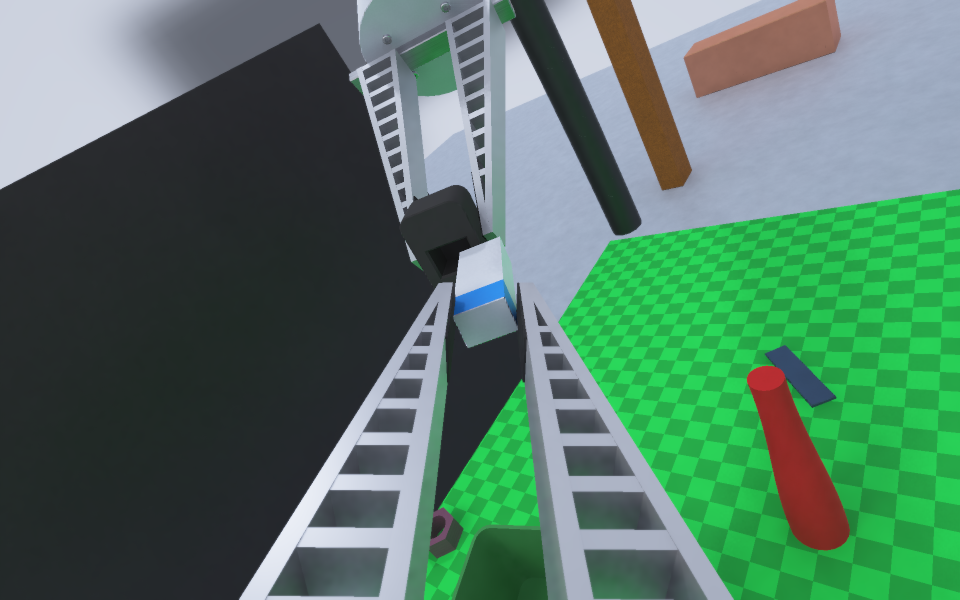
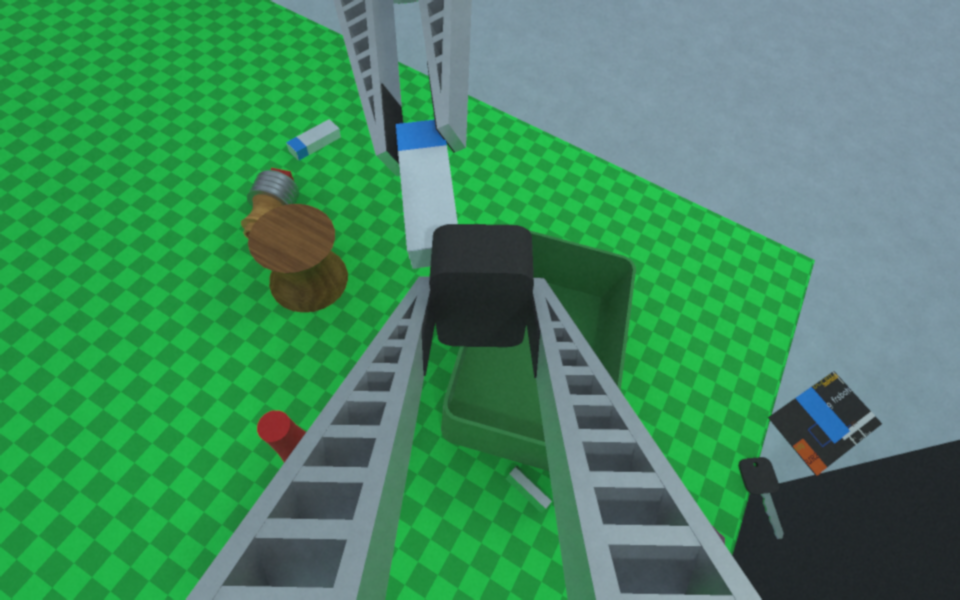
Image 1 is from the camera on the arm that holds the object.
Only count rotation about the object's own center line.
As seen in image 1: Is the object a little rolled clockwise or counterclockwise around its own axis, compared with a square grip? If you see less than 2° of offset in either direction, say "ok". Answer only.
counterclockwise
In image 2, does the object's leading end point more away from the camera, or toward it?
toward
